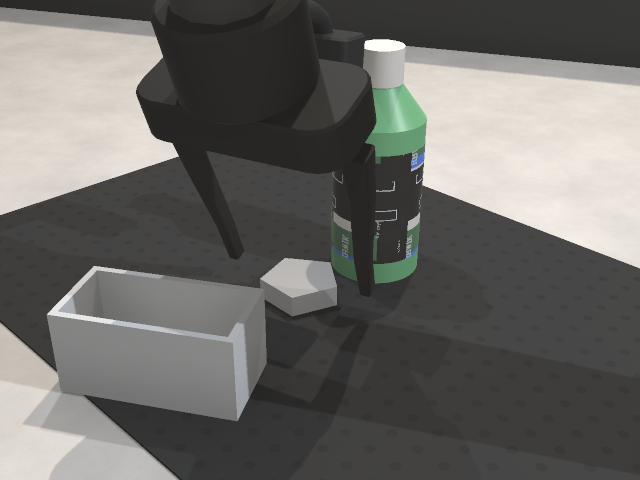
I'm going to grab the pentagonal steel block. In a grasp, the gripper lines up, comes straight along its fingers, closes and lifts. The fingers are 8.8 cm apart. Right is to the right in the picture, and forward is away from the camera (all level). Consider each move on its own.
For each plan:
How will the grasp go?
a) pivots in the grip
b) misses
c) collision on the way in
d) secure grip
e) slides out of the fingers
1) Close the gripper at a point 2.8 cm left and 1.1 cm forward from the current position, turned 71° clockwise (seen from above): b
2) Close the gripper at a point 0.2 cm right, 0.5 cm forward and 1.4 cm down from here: d
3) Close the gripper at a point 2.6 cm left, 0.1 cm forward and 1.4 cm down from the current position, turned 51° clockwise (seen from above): e
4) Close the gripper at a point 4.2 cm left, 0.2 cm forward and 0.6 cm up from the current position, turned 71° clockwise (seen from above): b
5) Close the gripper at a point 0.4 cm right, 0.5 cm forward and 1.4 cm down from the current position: d
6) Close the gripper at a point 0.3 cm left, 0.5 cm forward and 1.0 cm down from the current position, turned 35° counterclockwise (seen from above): d
